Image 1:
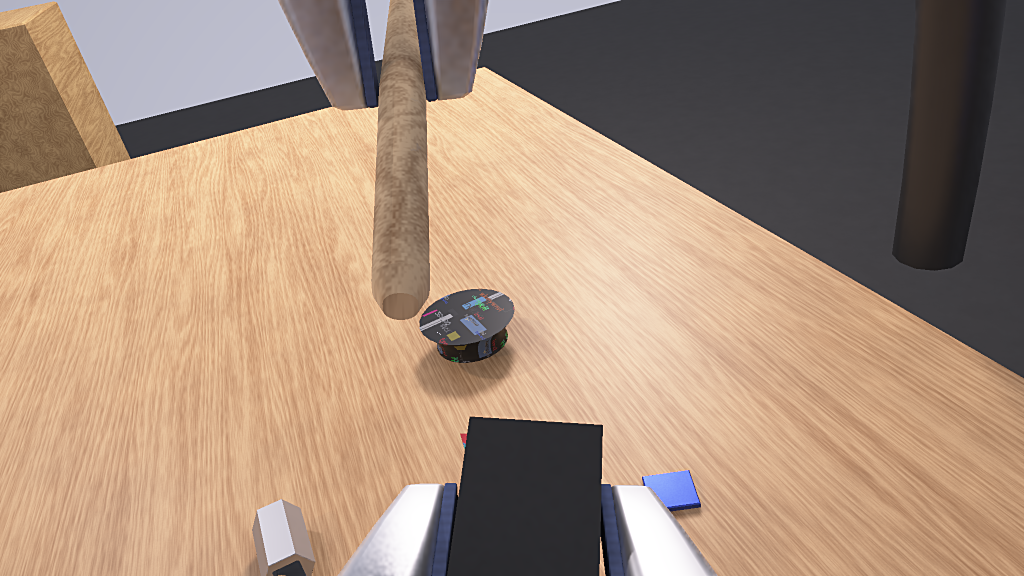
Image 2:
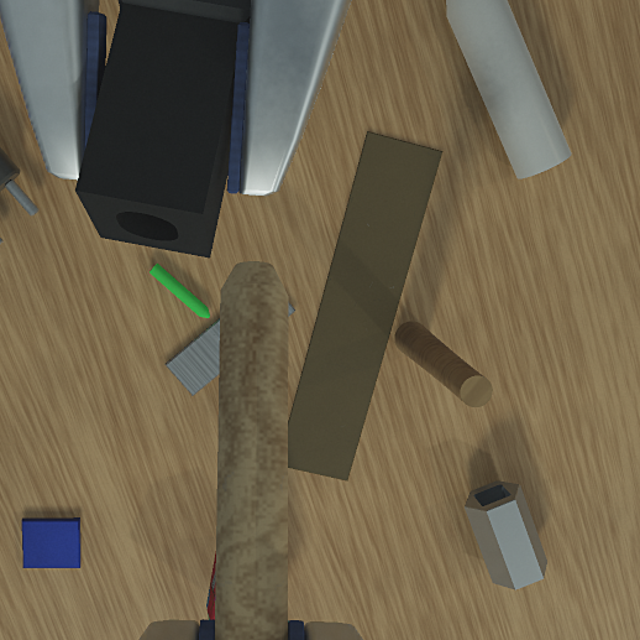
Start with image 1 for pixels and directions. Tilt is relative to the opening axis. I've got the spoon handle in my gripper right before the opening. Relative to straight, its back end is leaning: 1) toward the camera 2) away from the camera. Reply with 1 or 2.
2

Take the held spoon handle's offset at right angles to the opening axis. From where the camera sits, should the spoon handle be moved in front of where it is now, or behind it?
behind

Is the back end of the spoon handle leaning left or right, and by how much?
Left, 10°

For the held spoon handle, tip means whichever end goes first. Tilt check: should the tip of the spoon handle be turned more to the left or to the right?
left

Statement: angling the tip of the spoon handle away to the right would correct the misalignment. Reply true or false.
false

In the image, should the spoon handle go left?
No

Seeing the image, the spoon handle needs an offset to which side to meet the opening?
The right
